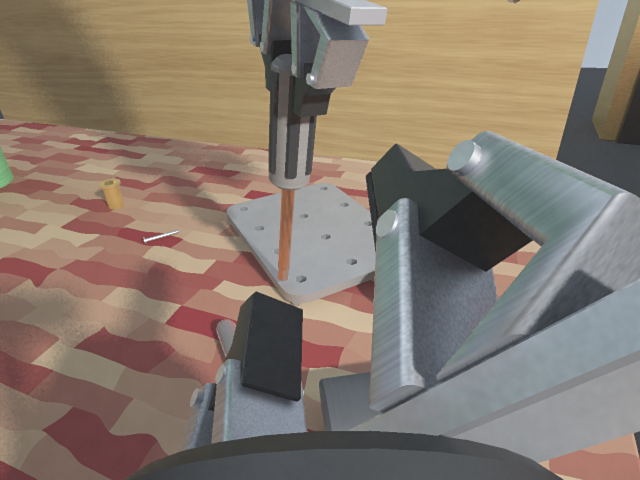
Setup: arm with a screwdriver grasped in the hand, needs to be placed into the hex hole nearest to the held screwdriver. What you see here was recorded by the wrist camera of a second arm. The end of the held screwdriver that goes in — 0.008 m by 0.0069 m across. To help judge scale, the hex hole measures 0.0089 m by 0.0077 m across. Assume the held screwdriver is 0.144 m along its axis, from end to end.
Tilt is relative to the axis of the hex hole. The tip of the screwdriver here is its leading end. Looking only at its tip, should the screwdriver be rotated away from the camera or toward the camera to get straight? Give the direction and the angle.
Toward the camera, 5.7°
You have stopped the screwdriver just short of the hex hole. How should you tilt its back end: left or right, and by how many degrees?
Left, 6.8°
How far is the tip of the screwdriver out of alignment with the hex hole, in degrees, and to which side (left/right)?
6.8 degrees, left
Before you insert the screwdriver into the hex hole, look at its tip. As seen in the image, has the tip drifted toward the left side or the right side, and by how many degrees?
The left side, 6.8 degrees
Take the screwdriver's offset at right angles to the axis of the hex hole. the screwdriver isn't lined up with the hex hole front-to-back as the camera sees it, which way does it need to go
back, away from the camera
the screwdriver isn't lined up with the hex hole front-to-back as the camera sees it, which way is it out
forward, toward the camera
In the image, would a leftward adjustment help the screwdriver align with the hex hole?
No
